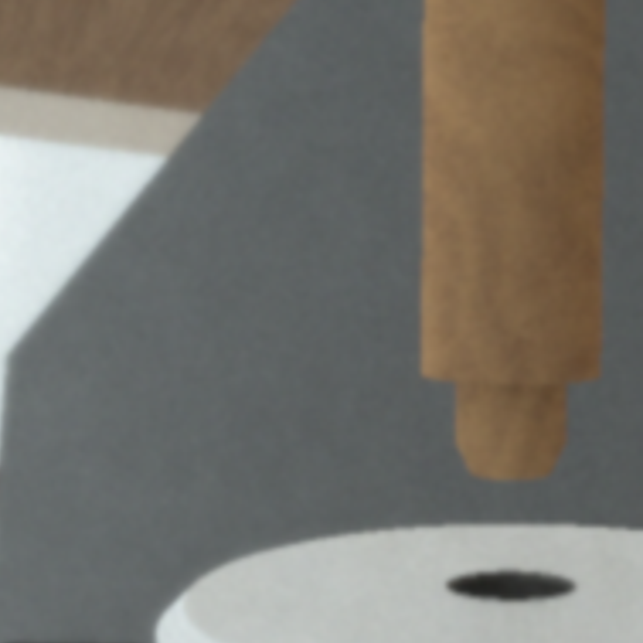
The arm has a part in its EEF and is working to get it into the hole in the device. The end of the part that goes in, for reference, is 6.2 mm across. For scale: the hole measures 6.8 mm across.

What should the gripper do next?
It's lined up and straight, so guide it straight in.
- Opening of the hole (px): (511, 585)
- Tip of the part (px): (510, 473)
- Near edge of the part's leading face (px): (510, 479)
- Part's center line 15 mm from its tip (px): (512, 206)
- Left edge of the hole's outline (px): (450, 584)
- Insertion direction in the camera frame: [0.00, 1.00, 0.05]
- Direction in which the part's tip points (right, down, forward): [-0.01, 1.00, 0.04]
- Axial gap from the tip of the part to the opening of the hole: 6.4 mm
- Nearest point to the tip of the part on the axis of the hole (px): (511, 473)
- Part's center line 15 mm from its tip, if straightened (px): (510, 206)
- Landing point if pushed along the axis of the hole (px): (510, 585)
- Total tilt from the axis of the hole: 0.6°
